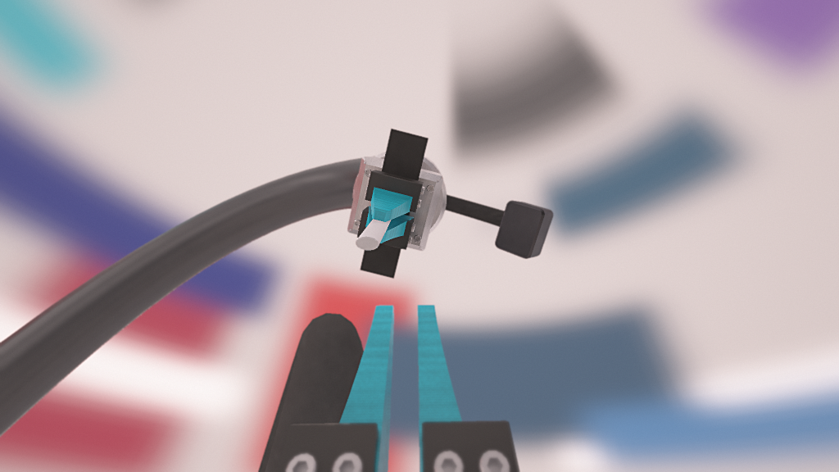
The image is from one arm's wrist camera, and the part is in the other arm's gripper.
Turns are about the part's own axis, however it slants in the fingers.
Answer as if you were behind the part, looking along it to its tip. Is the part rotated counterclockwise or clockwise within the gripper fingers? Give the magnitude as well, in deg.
clockwise, 10°
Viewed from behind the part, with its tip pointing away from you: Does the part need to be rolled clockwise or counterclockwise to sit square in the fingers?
counterclockwise
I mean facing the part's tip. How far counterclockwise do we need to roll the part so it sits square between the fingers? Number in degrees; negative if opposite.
-10
